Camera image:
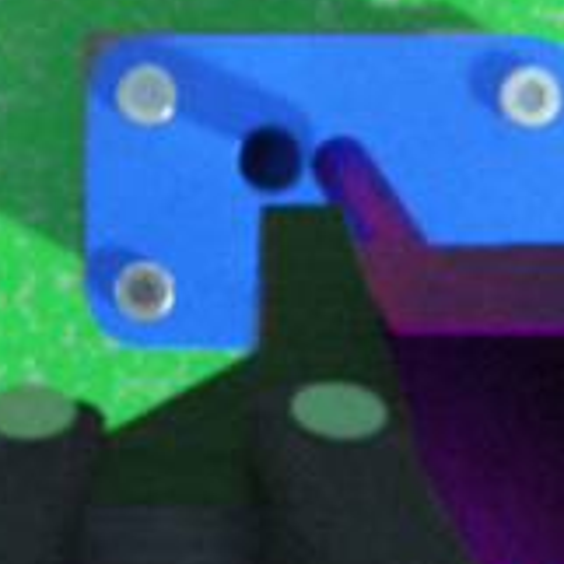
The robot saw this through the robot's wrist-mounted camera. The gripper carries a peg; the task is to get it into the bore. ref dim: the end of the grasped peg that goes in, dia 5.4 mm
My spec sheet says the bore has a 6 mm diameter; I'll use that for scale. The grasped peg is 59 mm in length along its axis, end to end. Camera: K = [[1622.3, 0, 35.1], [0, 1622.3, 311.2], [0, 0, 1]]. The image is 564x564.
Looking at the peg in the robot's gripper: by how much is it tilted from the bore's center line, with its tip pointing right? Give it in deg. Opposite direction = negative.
-3

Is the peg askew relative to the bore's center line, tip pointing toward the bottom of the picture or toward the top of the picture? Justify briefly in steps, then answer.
Tip at (340, 164)
50 mm back along its center line: (479, 391)
If it were straight, that would be at (444, 208)
The difference has a component of 185.9 px toward the bottom of the picture
At about 16.04 px/mm, that's 185.9 / 16.04 = 11.6 mm
Its tail end leans asin(11.6 / 50) = 13° that way, so its tip points toward the top of the picture
Final answer: up

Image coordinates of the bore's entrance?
(269, 159)

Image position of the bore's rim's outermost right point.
(302, 160)

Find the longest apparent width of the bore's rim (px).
65 px

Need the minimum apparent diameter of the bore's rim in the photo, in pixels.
63 px

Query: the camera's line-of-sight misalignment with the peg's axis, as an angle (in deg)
19 degrees

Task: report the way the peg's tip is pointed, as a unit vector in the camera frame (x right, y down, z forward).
[0.00, -0.37, 0.93]

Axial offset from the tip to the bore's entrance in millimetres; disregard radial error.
Can't tell exactly from nearly end-on: probably 0 to 6 mm. A look from the side would help.

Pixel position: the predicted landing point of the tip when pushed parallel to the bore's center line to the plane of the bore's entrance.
(336, 162)

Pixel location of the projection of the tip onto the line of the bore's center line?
(272, 161)
